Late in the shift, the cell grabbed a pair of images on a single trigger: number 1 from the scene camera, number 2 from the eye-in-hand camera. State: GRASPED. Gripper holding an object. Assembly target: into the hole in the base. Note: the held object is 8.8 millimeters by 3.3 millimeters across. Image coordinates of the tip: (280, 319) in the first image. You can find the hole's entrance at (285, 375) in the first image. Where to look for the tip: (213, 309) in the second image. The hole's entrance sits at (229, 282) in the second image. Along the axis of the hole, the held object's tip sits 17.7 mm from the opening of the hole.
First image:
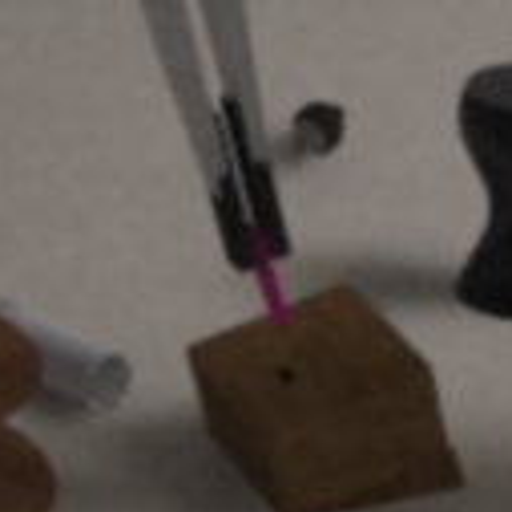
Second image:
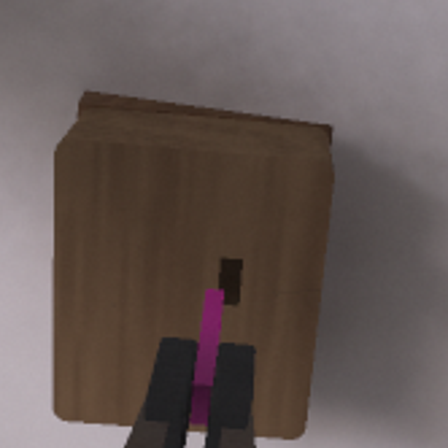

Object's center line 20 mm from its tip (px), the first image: (256, 249)
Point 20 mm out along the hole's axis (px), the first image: (268, 312)
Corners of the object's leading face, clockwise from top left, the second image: (206, 288), (224, 290), (220, 328), (203, 327)
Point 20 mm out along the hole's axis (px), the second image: (224, 323)
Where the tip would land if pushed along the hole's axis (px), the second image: (219, 273)
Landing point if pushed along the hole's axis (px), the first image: (295, 374)
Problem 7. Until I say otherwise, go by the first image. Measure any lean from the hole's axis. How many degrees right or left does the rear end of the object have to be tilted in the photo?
3.7° right.
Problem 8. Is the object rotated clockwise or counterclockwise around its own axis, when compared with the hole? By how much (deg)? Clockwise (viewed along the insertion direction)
Clockwise, 0.8°
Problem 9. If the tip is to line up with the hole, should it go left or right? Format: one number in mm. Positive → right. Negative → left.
-3
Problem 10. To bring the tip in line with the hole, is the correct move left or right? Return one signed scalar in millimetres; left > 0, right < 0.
3
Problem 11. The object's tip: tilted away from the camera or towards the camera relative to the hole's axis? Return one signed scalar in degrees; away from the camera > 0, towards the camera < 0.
-12.6
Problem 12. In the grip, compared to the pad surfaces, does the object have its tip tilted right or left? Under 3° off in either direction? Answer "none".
none
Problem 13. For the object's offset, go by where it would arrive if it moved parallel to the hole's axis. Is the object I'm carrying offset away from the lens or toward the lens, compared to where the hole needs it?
It's offset toward the lens.
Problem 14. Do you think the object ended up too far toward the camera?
Yes
